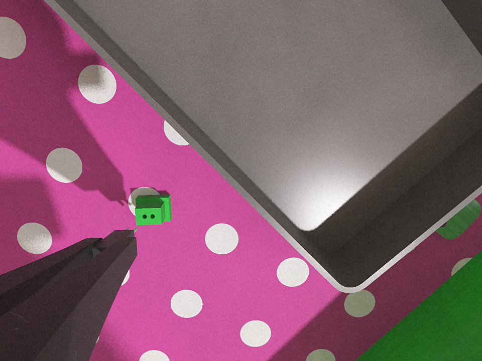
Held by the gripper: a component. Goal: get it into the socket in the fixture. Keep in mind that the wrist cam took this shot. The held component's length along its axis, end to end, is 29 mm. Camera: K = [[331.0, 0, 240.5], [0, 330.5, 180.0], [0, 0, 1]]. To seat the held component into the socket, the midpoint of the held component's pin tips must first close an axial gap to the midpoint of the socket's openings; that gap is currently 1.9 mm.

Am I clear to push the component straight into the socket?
Not yet. Tilt the component's back end 3° right and 5° down in the image, pivoting on its leading end. Shift the component 7.1 mm right and 5.2 mm up in the image. Then push it straight in.
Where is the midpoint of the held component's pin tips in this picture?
x=131, y=229
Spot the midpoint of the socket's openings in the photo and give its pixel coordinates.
x=148, y=216
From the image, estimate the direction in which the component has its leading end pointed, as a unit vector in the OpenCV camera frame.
[0.02, -0.15, 0.99]
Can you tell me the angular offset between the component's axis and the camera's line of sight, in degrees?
25°
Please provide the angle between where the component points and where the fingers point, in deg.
0°
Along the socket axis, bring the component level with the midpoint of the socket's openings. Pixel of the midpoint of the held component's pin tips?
x=132, y=227
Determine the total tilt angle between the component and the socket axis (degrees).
6°
